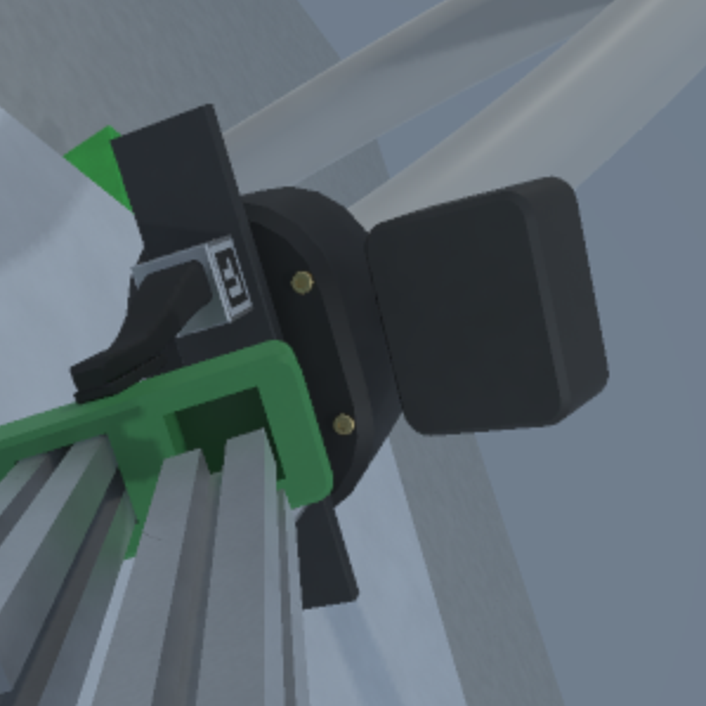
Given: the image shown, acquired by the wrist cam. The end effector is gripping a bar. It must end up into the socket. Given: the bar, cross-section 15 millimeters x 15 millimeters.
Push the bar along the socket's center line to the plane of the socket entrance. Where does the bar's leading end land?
[230, 463]
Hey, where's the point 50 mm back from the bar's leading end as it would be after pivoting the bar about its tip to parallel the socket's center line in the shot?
[230, 613]
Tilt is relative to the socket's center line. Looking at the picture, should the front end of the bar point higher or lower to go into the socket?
lower
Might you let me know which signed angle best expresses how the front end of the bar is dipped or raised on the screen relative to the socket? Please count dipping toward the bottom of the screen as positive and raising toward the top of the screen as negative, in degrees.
-5°
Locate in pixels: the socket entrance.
[225, 447]
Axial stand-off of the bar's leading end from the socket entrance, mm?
Hard to tell from nearly end-on: probably 12 to 30 mm. A look from the side would help.
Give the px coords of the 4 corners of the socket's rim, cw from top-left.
[162, 415], [257, 385], [286, 478], [193, 506]
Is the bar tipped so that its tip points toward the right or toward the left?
Its tip points toward the right.
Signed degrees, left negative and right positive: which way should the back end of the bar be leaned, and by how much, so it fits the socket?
+2°
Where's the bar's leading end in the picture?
[230, 491]
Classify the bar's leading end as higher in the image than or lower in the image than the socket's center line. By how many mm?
lower, 2.8 mm
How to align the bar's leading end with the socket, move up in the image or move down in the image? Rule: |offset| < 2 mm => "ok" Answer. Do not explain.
up
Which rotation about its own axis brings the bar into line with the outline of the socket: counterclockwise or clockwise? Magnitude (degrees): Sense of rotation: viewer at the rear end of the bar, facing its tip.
clockwise, 1°
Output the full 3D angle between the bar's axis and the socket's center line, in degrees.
5°
